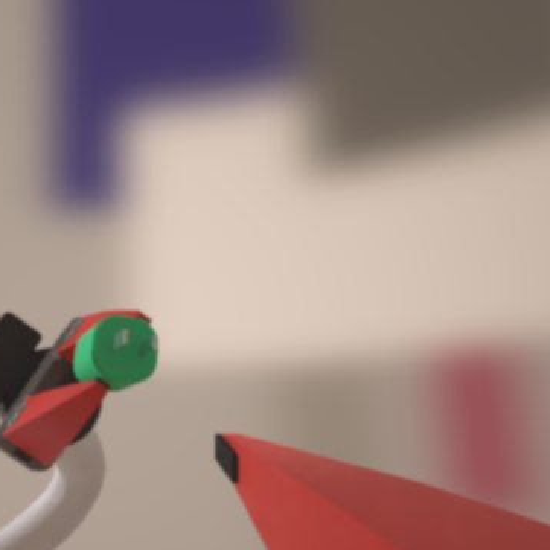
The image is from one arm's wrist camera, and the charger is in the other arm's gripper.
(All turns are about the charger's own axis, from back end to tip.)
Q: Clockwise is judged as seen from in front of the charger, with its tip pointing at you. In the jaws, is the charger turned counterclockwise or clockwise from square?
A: counterclockwise
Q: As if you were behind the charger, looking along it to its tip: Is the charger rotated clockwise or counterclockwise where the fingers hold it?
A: clockwise
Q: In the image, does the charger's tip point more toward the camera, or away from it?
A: toward
